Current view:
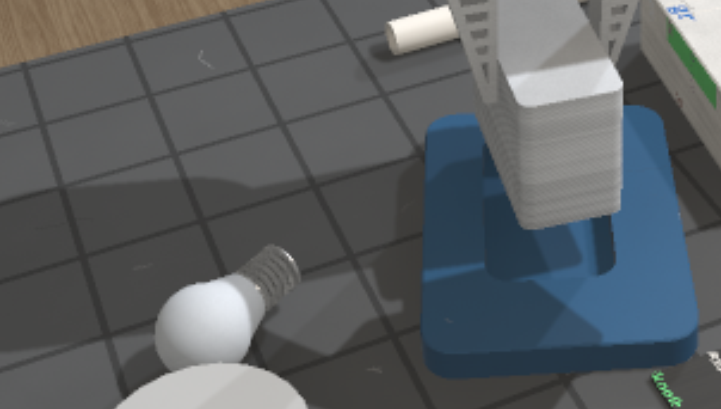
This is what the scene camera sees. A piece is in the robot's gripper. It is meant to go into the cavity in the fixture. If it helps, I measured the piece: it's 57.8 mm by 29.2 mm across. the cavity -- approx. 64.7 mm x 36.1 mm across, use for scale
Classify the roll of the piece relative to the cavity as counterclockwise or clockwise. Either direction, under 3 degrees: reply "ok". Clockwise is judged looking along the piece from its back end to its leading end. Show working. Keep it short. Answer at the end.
Across its leading end, its midline runs from (496, 167) to (592, 148)
Matched to the cavity, that would run from (494, 160) to (595, 155)
So it's rolled about 13° counterclockwise
So: Counterclockwise
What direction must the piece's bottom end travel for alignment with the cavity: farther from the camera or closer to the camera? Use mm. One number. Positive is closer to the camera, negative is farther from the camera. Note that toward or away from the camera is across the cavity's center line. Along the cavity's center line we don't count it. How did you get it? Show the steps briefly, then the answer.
Leading end at (545, 157), cavity at (546, 200)
Gap along the axis ≈ 9.6 mm
Pushed straight in, it lands at (545, 183)
Its miss has a component of 16.9 px farther from the camera
Scale that way ≈ 2.24 px/mm
Offset = 16.9 / 2.24 = 7.5 mm
So: 7.5
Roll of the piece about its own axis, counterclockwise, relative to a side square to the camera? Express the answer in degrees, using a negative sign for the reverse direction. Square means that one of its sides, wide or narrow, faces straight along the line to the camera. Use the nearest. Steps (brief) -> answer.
Across its leading end, its midline runs from (496, 167) to (592, 148)
Square to the camera, that would run from (494, 158) to (595, 157)
So it's rolled about 16° counterclockwise
So: 16
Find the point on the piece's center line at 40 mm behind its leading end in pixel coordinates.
(543, 44)
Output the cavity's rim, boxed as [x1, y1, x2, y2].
[481, 128, 618, 282]
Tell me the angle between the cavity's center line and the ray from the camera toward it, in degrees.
50 degrees
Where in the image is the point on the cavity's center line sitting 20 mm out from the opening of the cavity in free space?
(544, 145)
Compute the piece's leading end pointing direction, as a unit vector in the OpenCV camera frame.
[0.00, 0.87, 0.49]
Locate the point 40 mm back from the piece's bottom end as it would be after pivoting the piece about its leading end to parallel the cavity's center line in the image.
(541, 43)
